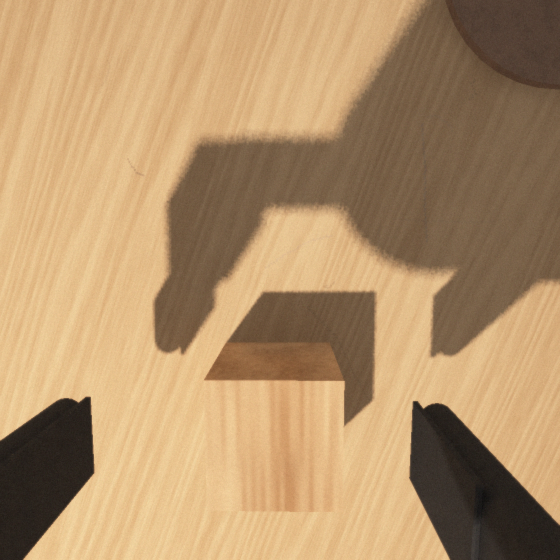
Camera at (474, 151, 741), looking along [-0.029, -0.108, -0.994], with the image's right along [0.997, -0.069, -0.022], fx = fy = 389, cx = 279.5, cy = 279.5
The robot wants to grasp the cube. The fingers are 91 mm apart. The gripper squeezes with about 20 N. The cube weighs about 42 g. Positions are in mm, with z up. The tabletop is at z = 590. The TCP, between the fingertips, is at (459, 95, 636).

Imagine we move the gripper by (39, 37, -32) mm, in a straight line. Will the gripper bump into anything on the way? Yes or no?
No
